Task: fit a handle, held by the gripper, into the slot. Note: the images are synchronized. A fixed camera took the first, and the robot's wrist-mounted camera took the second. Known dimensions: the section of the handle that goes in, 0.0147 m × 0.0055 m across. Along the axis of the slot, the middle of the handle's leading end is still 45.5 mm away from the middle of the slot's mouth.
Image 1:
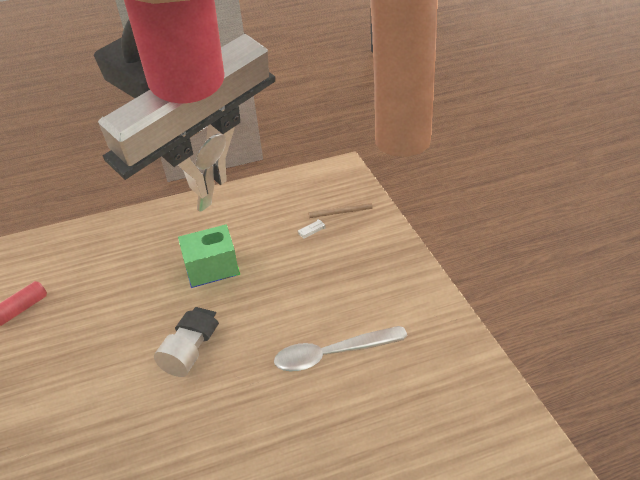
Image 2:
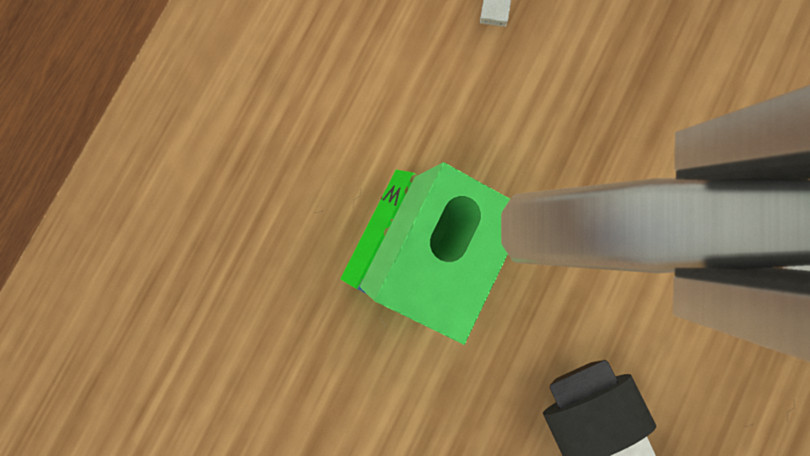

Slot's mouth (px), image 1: [212, 238]
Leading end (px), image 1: [204, 207]
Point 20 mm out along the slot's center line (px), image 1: [209, 225]
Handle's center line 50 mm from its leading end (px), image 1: [207, 180]
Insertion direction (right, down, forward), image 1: [-0.02, 0.57, 0.82]
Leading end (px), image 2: [507, 228]
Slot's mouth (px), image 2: [455, 228]
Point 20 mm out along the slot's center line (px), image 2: [477, 228]
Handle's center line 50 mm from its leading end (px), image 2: [749, 223]
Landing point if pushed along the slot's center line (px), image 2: [449, 230]
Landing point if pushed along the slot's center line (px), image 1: [211, 237]

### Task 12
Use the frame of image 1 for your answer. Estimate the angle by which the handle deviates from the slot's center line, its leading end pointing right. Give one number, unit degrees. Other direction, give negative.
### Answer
-8.4

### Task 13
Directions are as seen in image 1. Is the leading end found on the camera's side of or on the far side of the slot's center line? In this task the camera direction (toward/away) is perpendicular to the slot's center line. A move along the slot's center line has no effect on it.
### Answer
Far side

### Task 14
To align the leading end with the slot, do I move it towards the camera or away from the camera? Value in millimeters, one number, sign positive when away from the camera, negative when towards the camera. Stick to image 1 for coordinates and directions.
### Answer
-1.4

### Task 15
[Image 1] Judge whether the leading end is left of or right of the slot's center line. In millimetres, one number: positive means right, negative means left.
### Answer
-1.2

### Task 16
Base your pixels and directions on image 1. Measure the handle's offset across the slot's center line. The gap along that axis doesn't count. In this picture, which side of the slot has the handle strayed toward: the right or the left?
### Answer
It has strayed toward the left.

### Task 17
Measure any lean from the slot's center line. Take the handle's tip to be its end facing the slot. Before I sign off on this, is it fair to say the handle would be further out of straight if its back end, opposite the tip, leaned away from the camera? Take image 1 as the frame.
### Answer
No

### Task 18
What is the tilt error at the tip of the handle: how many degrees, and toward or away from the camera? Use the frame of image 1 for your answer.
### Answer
14.5° away from the camera

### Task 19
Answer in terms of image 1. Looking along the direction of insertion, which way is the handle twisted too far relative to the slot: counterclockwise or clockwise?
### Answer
counterclockwise

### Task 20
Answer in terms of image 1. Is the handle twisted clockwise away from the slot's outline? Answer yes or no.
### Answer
No
